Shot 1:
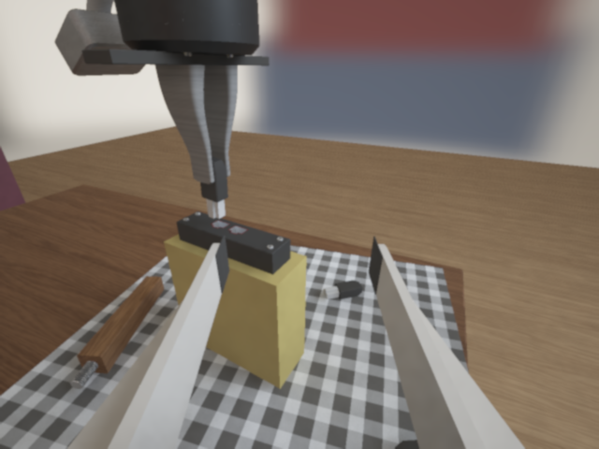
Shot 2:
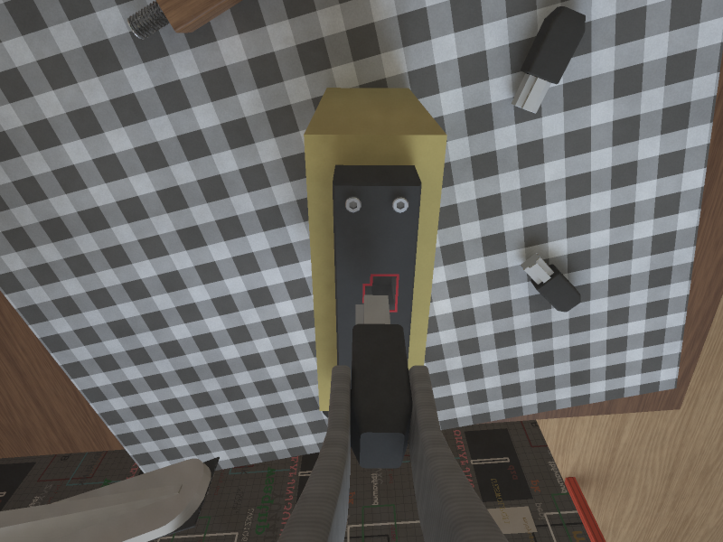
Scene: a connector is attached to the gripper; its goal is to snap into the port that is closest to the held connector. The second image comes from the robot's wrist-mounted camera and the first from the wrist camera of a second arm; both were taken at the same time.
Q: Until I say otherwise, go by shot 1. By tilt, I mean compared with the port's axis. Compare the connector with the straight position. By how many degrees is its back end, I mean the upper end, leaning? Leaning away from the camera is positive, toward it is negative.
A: -2.8°

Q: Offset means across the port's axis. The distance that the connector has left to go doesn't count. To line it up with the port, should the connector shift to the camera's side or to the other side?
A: the other side

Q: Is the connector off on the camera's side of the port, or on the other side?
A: the camera's side

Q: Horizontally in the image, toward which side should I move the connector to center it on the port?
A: The right.

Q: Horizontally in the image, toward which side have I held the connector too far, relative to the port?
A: The left.

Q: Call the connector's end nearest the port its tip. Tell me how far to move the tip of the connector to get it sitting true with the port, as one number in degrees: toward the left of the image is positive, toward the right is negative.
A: -2.3°

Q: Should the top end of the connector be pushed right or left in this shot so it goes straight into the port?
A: Left.

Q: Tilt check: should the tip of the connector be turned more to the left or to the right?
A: right
